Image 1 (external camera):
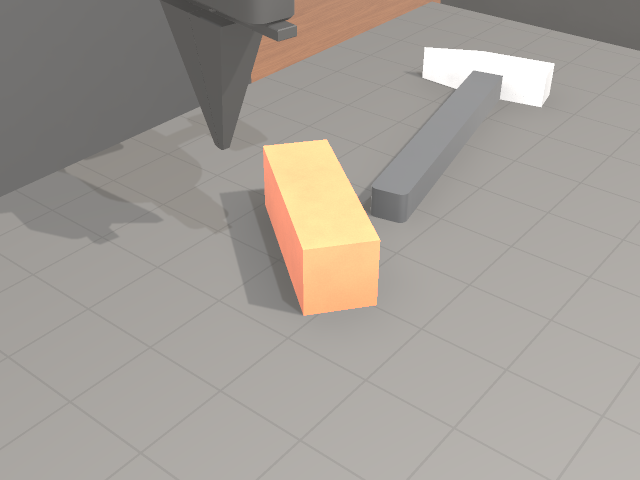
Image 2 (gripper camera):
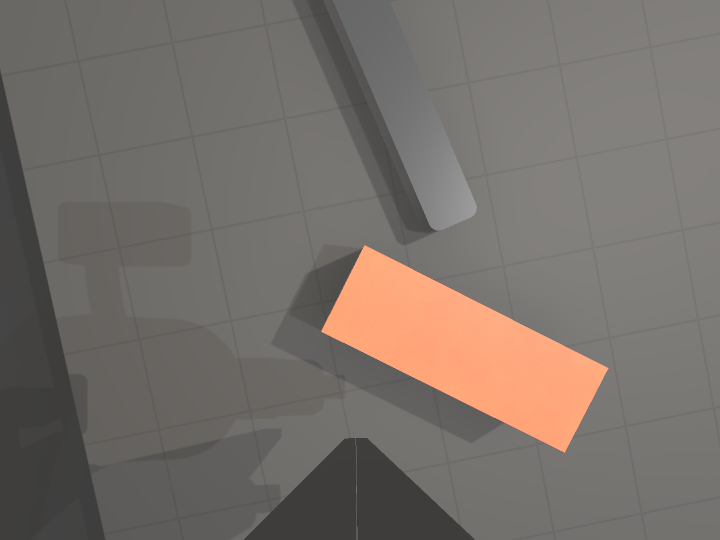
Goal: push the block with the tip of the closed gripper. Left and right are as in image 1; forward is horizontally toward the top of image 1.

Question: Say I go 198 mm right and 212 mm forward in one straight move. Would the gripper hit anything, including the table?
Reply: No
